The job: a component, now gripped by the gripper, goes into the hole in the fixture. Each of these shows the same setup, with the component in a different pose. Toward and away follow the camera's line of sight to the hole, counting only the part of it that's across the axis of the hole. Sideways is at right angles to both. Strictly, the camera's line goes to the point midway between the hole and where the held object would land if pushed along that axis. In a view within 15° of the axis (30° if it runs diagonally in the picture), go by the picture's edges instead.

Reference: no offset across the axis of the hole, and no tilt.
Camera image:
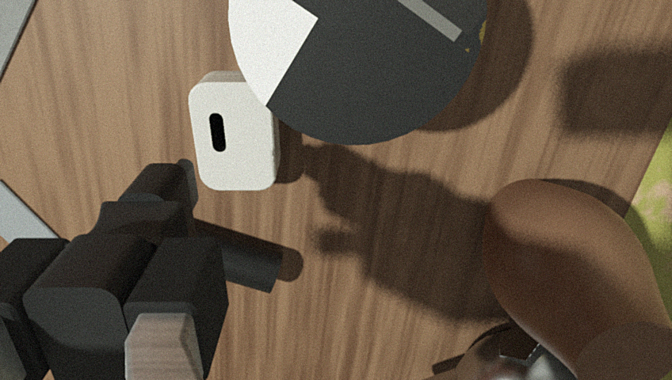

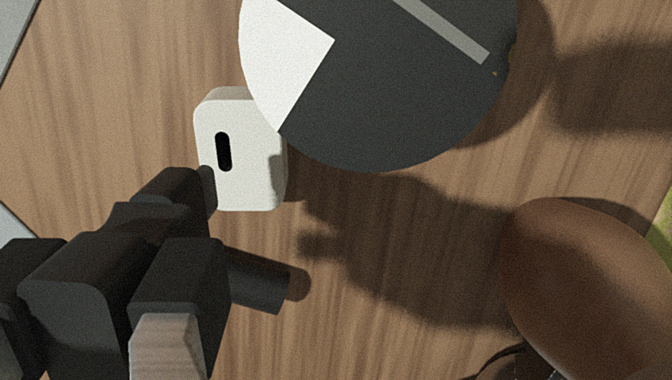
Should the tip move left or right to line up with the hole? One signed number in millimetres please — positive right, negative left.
-1
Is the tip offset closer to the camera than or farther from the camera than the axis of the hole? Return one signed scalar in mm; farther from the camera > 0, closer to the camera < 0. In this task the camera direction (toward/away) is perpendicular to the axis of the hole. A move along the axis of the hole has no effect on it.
-2
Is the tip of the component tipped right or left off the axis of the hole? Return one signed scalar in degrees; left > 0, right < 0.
-7
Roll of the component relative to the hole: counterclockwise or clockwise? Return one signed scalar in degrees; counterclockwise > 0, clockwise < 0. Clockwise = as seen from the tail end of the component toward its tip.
1
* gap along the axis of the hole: 24 mm

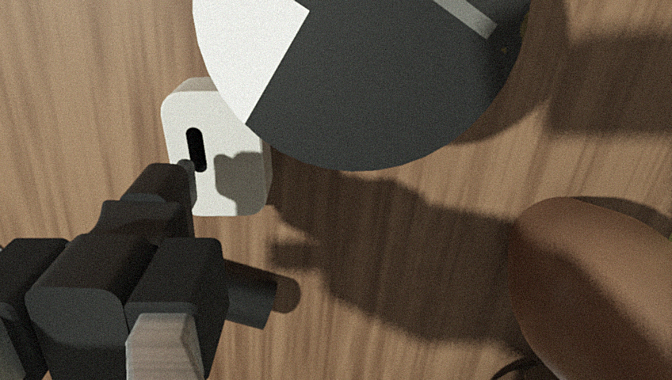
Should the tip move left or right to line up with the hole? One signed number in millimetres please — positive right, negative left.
0
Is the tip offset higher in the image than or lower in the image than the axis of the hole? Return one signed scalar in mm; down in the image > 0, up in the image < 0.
4
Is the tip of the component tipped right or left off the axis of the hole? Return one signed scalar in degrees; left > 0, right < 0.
0
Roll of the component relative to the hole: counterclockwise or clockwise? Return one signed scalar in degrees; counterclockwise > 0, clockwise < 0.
-3
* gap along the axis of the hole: 10 mm
